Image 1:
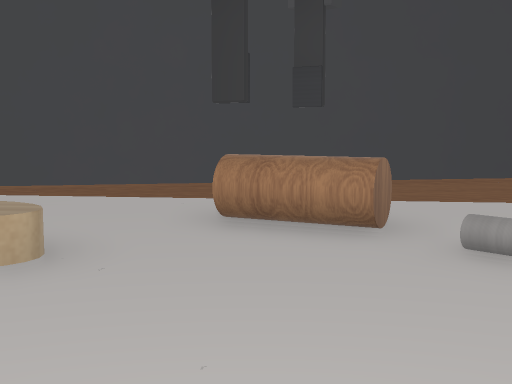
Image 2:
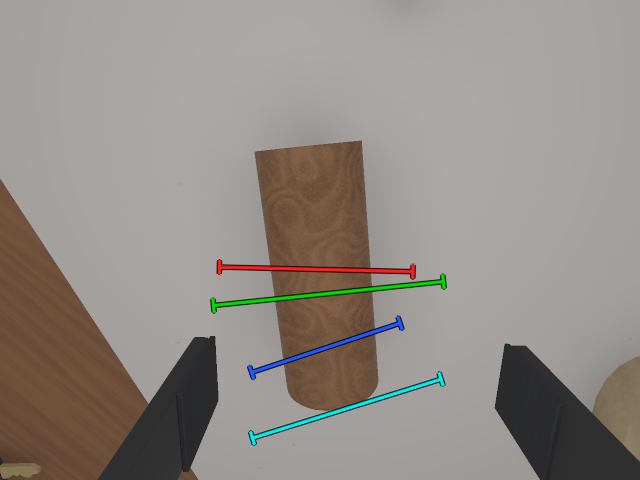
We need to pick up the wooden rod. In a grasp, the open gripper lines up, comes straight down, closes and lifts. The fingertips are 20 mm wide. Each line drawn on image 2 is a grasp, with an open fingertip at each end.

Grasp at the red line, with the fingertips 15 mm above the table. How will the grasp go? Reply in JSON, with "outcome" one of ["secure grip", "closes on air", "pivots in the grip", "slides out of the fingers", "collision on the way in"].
{"outcome": "secure grip"}

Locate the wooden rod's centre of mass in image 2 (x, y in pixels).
(321, 272)
